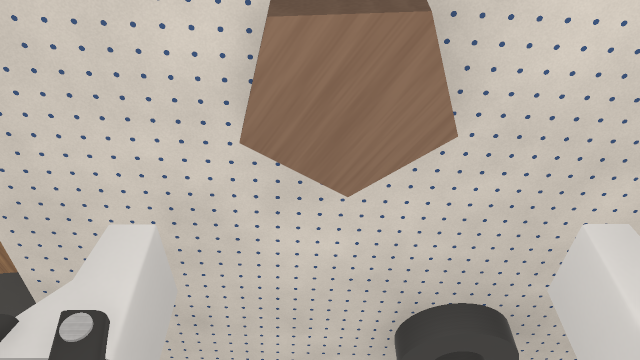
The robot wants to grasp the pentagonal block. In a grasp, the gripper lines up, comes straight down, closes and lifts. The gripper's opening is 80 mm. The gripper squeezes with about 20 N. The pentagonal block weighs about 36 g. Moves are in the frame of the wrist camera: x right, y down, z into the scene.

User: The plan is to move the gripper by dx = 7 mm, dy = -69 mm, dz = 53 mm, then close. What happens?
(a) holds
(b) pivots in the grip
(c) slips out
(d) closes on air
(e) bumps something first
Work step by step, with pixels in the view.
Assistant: Open fingertips: (244, 13) and (499, 13)
Their height above the table: 9 mm
Way in: clear.
The fingers overlap it by 5 mm from their tips.
Width at the pads: 56 mm
Once gripped, the pads press on it about 20° from head-on.
Weight: about 36 g
Center of mass: (347, 99), 29 mm horizontally from the middle of where it's gripped
The pads can hold that.
Answer: a
